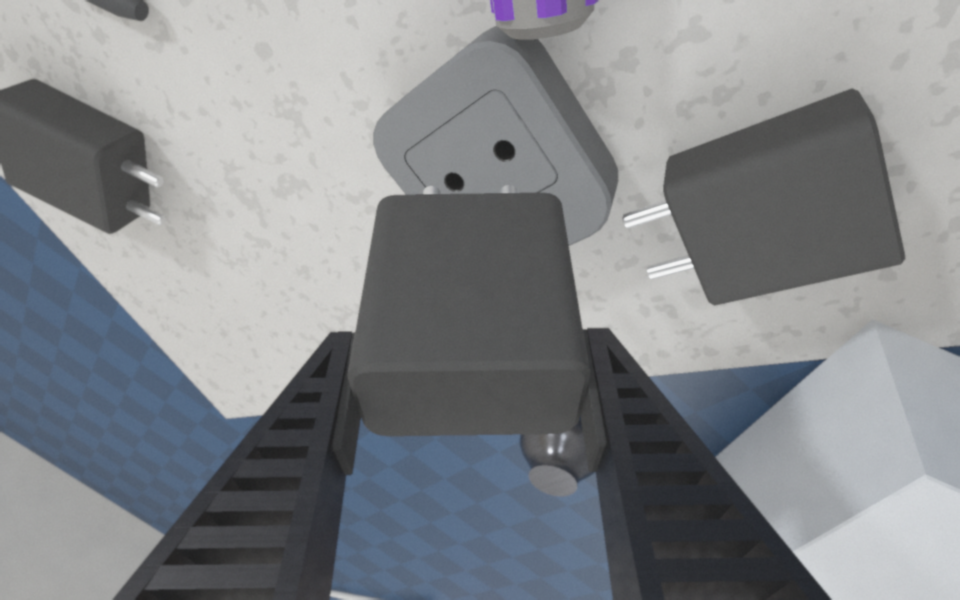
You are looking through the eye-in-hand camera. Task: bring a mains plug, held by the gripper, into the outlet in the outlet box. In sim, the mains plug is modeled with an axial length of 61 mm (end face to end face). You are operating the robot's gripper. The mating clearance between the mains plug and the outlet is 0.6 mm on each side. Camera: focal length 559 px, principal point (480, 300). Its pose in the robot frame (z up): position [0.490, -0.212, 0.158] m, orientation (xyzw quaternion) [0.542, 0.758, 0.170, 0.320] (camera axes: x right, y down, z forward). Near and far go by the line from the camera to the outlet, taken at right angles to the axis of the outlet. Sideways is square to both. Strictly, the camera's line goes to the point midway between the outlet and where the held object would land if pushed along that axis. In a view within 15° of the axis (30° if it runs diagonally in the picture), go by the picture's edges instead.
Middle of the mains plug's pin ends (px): (470, 191)
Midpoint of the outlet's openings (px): (478, 167)
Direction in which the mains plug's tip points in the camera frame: [-0.01, -0.75, 0.66]
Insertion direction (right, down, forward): [0.30, -0.60, 0.74]
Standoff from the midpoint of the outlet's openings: 21 mm
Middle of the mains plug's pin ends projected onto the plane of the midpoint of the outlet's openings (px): (494, 156)
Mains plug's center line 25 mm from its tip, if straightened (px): (434, 244)
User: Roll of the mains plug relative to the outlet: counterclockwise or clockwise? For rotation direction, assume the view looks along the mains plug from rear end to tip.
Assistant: Clockwise
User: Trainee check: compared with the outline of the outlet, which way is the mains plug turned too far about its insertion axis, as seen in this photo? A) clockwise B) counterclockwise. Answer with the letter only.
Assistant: A
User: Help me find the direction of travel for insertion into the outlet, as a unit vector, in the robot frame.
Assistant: [0.00, 0.00, -1.00]
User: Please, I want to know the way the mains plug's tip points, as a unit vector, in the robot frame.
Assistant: [-0.09, -0.33, -0.94]
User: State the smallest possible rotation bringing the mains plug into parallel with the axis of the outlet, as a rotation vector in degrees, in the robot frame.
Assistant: [20, -5, 0]
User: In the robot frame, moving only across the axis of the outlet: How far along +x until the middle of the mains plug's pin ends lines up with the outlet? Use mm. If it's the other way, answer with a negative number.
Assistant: 5
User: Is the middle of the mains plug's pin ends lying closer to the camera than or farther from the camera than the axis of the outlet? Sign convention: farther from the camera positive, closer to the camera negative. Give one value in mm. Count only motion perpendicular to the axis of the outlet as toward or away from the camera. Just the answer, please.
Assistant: -6
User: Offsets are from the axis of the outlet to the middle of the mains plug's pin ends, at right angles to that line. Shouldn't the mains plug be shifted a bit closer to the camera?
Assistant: No
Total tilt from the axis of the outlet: 20 deg
